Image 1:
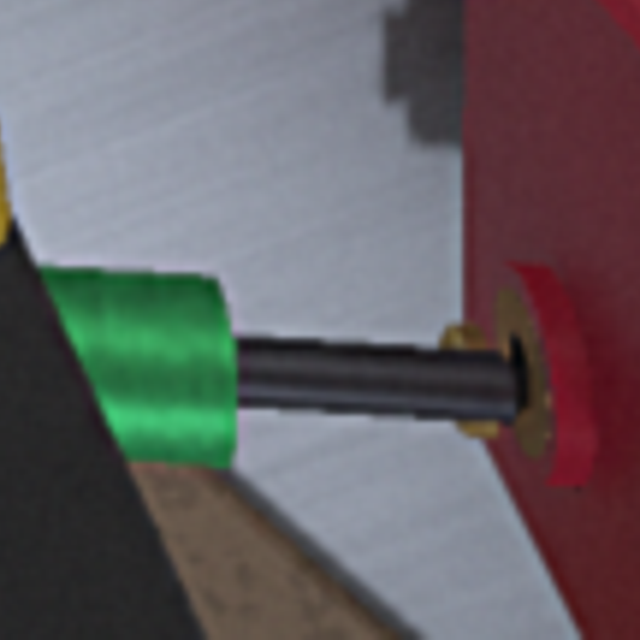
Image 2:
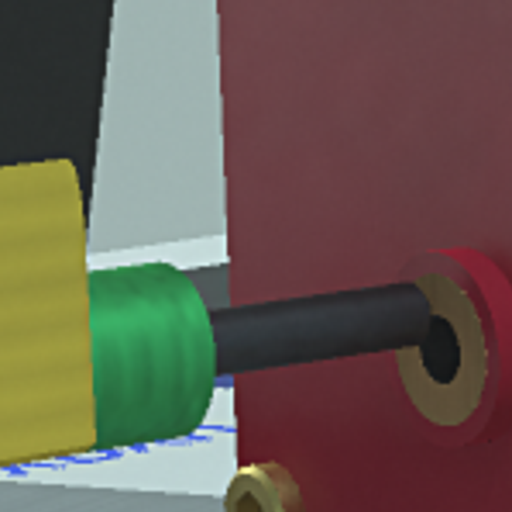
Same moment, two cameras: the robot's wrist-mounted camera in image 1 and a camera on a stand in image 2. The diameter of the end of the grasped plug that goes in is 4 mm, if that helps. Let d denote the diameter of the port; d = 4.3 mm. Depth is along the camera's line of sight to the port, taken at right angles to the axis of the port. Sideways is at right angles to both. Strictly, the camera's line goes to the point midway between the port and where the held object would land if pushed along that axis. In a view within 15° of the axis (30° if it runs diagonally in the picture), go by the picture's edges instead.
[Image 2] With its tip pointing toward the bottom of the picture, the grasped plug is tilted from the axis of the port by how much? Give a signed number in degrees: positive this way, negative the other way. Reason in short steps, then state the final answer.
Tip at (419, 312)
20 mm back along its center line: (139, 354)
If it were straight, that would be at (143, 354)
The difference has a component of 1.4 px toward the top of the picture
At about 17.13 px/mm, that's 1.4 / 17.13 = 0.1 mm
Its rear end leans asin(0.1 / 20) = 0° that way
Answer: 0
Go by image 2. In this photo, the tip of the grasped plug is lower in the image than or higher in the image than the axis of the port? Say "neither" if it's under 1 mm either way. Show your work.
Tip at (419, 312), port at (440, 349)
Gap along the axis ≈ 1.2 mm
Pushed straight in, it lands at (434, 310)
Its miss has a component of 39.9 px toward the top of the picture
Scale that way ≈ 16.33 px/mm
Offset = 39.9 / 16.33 = 2.4 mm
Answer: higher
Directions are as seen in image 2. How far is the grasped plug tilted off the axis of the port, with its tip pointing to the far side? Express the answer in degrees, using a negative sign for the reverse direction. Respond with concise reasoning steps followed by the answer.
Tip at (419, 312)
20 mm back along its center line: (139, 354)
If it were straight, that would be at (143, 354)
The difference has a component of 4.3 px to the far side
At about 9.05 px/mm, that's 4.3 / 9.05 = 0.5 mm
Its rear end leans asin(0.5 / 20) = 1° that way, so its tip points to the near side
Answer: -1
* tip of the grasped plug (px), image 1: (514, 388)
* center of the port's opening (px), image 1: (520, 370)
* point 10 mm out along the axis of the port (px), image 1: (358, 364)
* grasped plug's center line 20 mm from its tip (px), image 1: (188, 367)
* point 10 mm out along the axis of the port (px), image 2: (306, 371)
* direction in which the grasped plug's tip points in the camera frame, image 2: [0.78, -0.09, 0.62]
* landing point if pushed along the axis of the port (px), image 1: (534, 389)
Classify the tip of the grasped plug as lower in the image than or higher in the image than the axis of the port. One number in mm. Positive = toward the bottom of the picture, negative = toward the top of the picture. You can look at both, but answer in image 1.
0.9
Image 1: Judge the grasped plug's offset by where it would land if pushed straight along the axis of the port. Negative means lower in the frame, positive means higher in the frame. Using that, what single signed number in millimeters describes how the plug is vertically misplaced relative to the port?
-0.9 mm
